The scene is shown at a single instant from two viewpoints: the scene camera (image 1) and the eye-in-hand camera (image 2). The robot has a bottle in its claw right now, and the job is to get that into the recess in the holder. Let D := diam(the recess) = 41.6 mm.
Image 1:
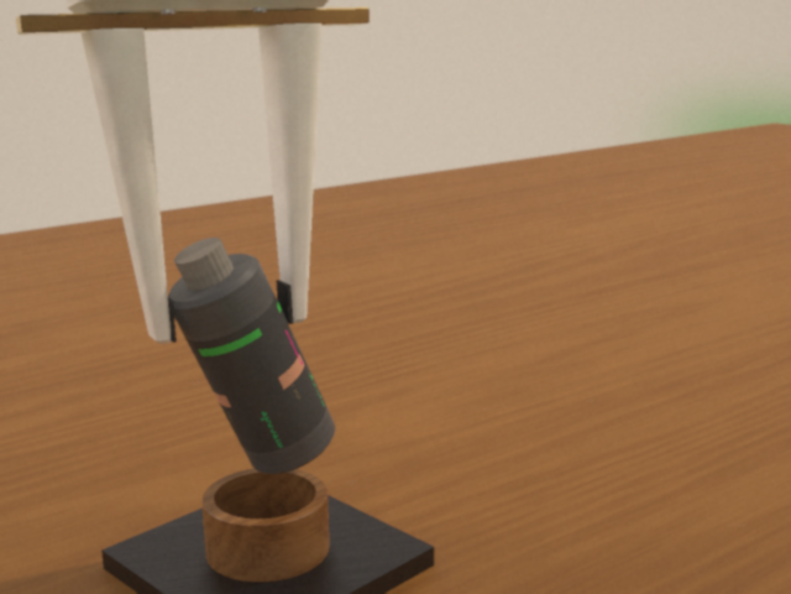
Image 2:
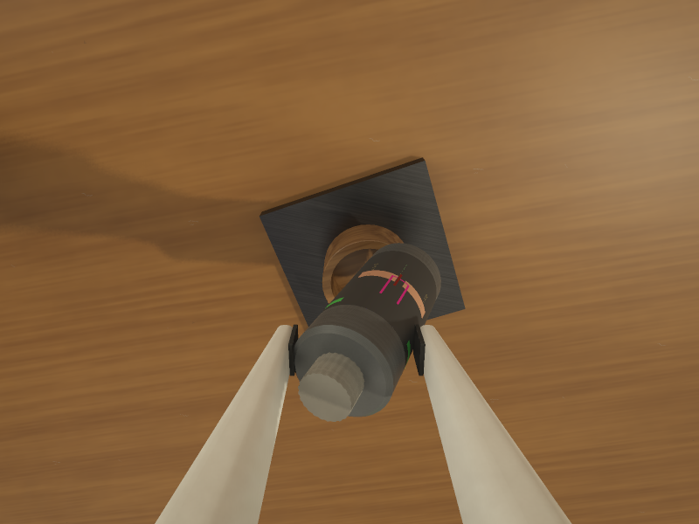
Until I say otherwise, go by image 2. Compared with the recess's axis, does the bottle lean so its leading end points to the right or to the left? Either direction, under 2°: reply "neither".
right
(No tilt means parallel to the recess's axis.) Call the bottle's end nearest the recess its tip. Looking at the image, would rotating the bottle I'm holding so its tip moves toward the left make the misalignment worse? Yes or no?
No
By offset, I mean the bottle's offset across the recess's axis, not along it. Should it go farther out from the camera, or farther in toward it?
Farther out from the camera, 7.2 mm.
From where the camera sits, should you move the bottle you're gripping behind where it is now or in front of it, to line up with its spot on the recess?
Behind
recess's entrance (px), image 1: (265, 494)
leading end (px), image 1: (294, 446)
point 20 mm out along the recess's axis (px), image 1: (262, 449)
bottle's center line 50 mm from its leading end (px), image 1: (246, 349)
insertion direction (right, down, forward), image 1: [0.01, 0.96, 0.29]
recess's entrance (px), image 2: (368, 283)
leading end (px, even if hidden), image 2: (404, 277)
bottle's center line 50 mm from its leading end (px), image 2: (371, 326)
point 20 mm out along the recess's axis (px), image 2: (370, 301)
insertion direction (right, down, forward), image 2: [0.00, -0.41, 0.91]
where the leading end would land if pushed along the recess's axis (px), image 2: (401, 266)
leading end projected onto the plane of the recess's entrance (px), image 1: (295, 475)
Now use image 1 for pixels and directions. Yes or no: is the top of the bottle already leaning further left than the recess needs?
yes
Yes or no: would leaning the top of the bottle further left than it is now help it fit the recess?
no
